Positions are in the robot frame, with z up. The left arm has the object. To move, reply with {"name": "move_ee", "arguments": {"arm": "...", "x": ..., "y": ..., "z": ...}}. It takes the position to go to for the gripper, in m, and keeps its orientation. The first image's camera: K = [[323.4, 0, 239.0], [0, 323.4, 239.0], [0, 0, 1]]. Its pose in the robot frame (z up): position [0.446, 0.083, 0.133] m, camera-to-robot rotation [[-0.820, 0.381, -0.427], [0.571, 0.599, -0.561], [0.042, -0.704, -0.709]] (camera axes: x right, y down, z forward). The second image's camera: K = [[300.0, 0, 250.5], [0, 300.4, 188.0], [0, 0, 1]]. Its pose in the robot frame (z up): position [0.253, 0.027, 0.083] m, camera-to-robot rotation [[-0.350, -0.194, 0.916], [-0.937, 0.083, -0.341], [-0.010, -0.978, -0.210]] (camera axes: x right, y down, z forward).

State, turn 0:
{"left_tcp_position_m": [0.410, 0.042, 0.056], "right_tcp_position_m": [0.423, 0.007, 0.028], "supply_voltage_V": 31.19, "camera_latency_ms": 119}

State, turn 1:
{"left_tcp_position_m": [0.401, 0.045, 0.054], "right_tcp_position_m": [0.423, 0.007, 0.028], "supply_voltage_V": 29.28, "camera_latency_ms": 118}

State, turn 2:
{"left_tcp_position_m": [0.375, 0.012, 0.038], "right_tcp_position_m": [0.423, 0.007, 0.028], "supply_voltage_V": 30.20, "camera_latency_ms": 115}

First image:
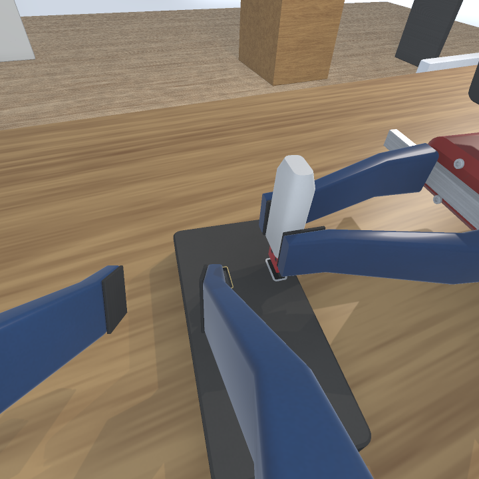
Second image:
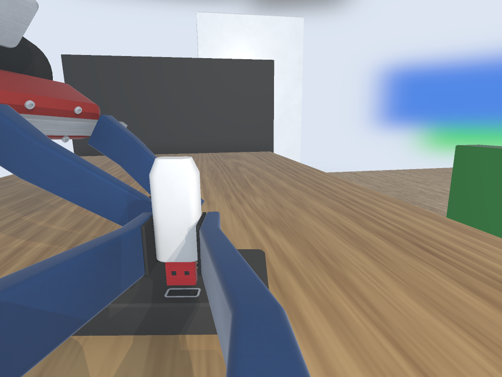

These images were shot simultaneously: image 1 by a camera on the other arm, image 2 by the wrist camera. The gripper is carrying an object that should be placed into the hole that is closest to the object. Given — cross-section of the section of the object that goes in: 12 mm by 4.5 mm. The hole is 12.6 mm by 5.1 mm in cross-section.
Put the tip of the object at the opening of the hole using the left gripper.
{"name": "move_ee", "arguments": {"arm": "left", "x": 0.375, "y": 0.012, "z": 0.034}}
